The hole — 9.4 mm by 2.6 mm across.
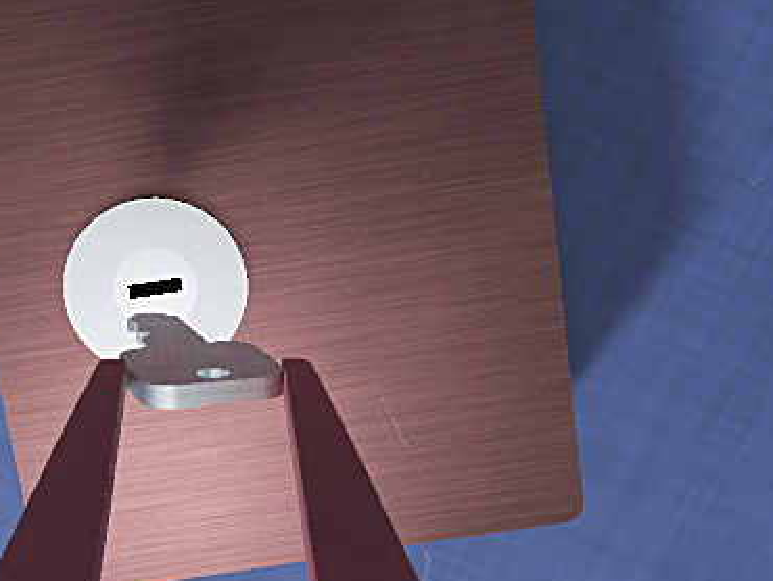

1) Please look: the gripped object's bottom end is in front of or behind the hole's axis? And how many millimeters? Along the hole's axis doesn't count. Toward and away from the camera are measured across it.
3.3 mm in front
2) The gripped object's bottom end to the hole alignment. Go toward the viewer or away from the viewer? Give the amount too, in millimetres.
3.3 mm away
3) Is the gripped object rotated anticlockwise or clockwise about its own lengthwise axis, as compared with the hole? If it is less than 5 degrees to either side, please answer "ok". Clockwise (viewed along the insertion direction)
Clockwise
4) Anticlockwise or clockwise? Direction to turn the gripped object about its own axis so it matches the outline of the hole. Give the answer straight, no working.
Anticlockwise
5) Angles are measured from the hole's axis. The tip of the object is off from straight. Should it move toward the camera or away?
toward
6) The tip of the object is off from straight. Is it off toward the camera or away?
away
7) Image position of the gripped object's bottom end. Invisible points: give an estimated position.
(143, 318)
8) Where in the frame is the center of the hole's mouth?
(155, 288)
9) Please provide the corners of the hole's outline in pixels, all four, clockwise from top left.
(127, 285), (180, 276), (183, 291), (129, 299)
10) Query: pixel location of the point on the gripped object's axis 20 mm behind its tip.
(178, 351)
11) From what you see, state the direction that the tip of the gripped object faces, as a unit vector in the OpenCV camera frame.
[-0.28, -0.13, 0.95]
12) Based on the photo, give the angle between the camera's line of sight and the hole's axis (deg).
16
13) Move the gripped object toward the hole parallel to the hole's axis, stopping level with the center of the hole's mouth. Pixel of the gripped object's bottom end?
(151, 268)
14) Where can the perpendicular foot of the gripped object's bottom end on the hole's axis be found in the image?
(147, 341)
